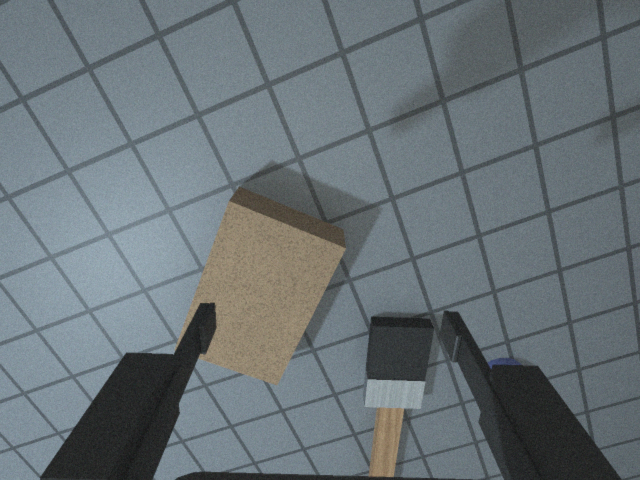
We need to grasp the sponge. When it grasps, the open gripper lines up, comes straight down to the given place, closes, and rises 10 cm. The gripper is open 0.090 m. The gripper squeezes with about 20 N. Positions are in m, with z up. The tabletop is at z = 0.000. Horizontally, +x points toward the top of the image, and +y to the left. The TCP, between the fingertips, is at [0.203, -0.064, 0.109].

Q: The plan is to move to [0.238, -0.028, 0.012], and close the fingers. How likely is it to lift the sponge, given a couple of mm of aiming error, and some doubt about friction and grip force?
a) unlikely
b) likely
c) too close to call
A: a
